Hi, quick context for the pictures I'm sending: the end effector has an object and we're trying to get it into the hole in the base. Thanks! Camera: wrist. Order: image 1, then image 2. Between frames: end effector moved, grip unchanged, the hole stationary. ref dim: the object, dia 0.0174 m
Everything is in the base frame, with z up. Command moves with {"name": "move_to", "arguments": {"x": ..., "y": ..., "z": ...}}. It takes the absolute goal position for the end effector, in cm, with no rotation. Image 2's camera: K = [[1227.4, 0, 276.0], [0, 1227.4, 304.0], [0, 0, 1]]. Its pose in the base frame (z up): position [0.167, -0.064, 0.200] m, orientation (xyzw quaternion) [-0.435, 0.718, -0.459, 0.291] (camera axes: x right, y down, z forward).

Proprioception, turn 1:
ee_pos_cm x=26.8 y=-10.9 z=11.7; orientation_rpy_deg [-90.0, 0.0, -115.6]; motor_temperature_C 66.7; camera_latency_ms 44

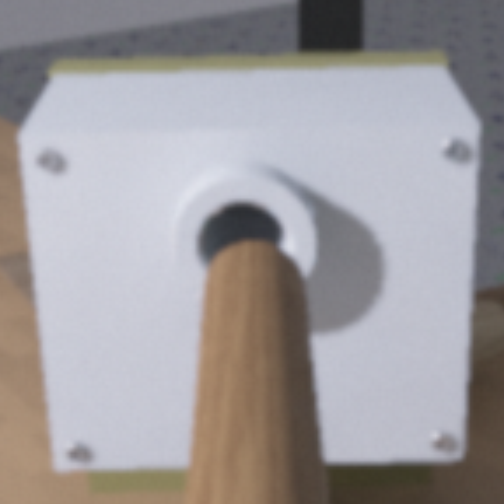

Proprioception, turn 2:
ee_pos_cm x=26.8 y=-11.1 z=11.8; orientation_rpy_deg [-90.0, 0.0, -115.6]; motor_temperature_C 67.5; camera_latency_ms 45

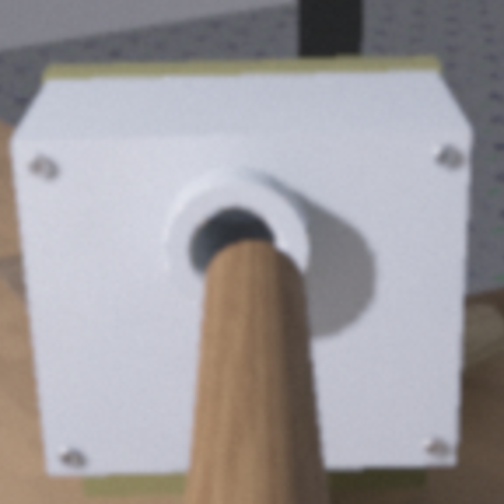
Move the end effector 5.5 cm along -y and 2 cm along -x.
{"name": "move_to", "arguments": {"x": 24.8, "y": -16.6, "z": 11.8}}
